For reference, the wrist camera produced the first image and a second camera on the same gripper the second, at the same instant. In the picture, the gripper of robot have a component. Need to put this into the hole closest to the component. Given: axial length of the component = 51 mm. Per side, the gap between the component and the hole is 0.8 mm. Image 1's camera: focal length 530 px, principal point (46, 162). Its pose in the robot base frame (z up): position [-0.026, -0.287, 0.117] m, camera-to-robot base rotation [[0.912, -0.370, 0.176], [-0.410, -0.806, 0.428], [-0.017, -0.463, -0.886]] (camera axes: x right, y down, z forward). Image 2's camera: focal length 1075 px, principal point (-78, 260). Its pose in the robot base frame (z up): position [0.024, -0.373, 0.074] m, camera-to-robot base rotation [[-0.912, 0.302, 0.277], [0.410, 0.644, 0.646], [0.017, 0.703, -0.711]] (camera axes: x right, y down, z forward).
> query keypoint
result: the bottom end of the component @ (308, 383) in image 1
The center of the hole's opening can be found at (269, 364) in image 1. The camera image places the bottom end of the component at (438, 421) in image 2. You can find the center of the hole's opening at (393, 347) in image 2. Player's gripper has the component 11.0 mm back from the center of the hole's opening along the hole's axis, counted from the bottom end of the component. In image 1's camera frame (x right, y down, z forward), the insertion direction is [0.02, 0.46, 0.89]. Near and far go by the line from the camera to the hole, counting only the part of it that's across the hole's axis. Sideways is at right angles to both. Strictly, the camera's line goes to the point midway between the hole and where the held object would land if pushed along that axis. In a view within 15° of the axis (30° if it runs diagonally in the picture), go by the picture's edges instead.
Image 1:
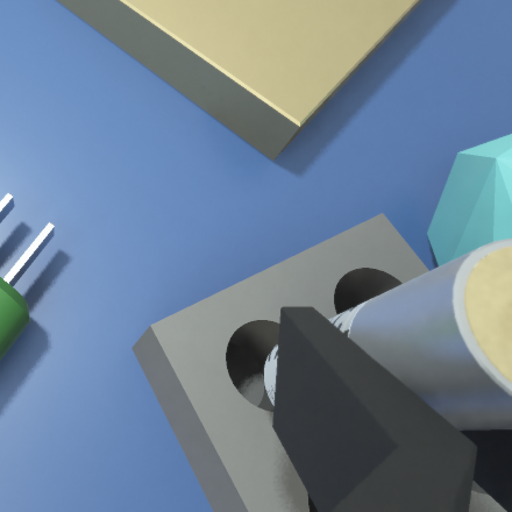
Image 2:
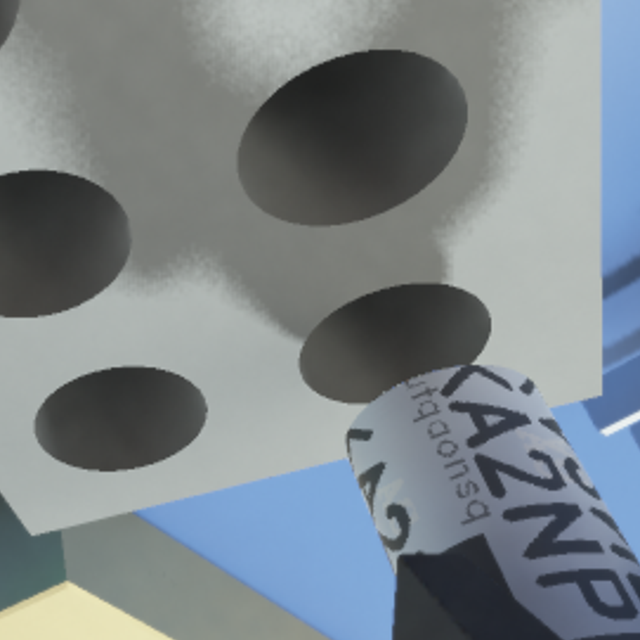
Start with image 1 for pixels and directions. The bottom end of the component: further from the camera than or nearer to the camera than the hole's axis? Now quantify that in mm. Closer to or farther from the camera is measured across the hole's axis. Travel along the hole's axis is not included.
Further, 0.4 mm
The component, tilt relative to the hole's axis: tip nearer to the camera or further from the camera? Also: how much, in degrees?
Further, 2°
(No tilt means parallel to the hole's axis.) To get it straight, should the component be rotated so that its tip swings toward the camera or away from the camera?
Toward the camera
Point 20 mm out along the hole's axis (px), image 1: (317, 347)
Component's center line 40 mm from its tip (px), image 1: (472, 344)
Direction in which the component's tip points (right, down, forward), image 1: [0.05, 0.46, 0.89]
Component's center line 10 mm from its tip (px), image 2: (495, 538)
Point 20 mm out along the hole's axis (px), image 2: (483, 556)
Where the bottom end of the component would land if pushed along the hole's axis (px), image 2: (391, 314)
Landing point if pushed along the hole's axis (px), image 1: (282, 389)
